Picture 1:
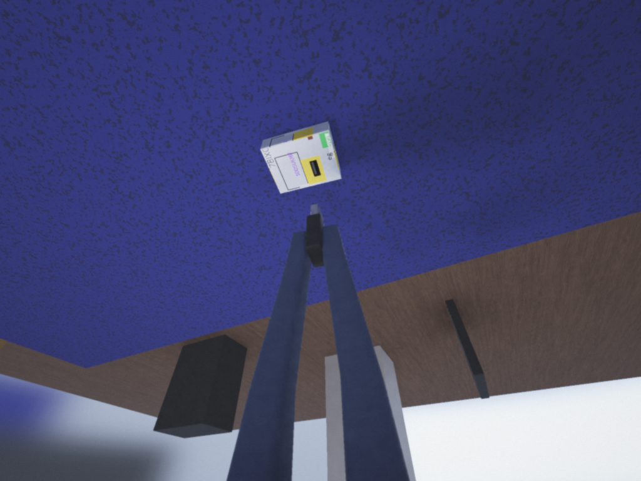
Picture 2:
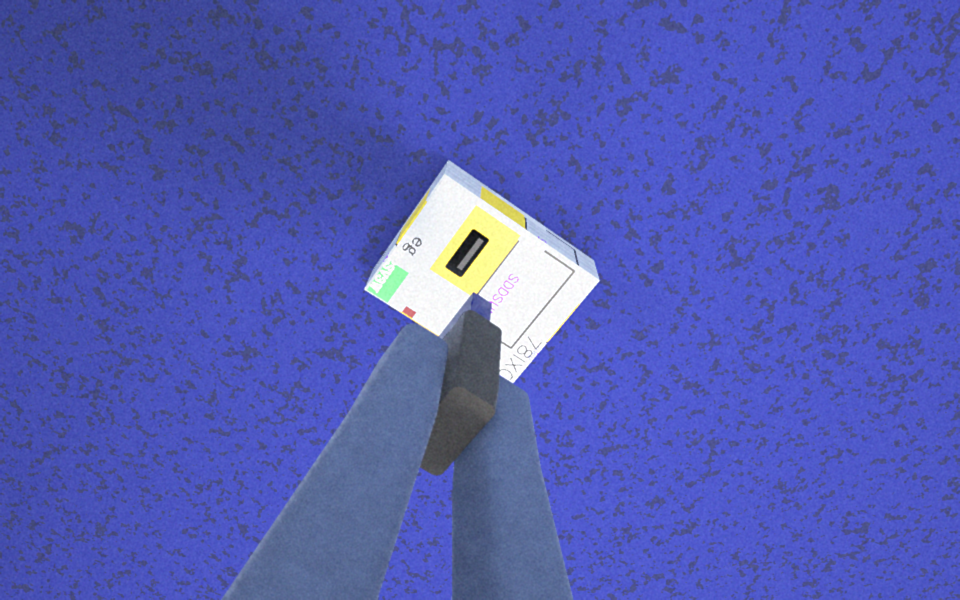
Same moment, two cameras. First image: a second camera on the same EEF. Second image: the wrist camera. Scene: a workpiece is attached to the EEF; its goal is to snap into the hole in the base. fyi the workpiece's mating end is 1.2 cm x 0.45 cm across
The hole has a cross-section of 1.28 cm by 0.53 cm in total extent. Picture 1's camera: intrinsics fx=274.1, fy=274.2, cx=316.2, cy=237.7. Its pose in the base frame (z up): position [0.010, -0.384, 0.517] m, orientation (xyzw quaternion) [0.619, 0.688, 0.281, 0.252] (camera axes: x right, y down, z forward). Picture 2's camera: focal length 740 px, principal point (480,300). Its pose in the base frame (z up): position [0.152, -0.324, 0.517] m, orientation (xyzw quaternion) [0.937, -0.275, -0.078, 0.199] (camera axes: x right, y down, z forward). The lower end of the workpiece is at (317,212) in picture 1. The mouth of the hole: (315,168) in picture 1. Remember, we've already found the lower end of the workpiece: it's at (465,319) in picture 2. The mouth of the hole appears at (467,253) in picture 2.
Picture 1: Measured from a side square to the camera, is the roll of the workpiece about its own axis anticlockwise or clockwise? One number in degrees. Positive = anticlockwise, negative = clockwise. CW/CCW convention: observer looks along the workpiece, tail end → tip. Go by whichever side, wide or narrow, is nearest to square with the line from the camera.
16
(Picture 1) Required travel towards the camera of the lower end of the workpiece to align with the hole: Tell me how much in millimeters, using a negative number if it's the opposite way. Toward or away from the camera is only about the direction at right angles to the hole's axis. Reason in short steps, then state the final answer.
Picture 1: tip at (317,212), hole at (315,168)
Picture 2: tip at (465,319), hole at (467,253)
Let g be the gap along the axis, d the offset away from picture 1's camera, and s the offset to the right in picture 1
s ≈ 1.3 mm
In picture 1 it looks 25.1 mm out along the axis: 0.5 g + 0.86 d - 0.01 s = 25.1
In picture 2 it looks 12.6 mm out along the axis: 0.36 g - 0.68 d - 0.63 s = 12.6
Solving: g = 44.1 mm, d = 3.6 mm
Final answer: 3.6
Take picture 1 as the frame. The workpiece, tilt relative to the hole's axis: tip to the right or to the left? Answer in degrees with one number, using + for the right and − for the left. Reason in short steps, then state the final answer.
Tip at (317,212)
30 mm back along its center line: (316,247)
If it were straight, that would be at (317,249)
The difference has a component of 0.6 px to the left
At about 1.95 px/mm, that's 0.6 / 1.95 = 0.3 mm
Its tail end leans asin(0.3 / 30) = 1° that way, so its tip points to the right
Final answer: 1
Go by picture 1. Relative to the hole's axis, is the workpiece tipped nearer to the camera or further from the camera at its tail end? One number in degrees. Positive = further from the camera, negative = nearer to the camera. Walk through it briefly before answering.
If it were straight, the workpiece would be seen about 39° from end-on
It's seen about 37° from end-on
Its tail end leans 39 - 37 = 2° nearer to the camera, so its tip points further from the camera
Final answer: -2
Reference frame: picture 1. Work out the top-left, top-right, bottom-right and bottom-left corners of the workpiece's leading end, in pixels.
(310,205), (318,203), (323,219), (316,220)
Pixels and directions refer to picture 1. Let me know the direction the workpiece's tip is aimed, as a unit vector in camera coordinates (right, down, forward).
[0.01, -0.67, 0.74]
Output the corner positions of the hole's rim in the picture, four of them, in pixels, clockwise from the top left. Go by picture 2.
(472,227), (490,239), (461,278), (443,267)
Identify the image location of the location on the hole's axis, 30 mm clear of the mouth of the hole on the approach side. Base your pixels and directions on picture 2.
(459,304)
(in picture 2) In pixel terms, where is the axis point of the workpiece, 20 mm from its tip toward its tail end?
(456,375)
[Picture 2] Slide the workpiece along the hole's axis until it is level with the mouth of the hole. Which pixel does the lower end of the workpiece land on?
(475,241)
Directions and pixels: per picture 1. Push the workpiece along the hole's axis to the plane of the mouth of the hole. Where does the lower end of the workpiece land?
(317,173)
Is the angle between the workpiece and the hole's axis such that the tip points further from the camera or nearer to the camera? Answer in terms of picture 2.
Nearer
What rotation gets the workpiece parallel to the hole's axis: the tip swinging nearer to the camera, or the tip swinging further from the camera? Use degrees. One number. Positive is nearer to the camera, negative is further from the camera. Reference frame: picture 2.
-2
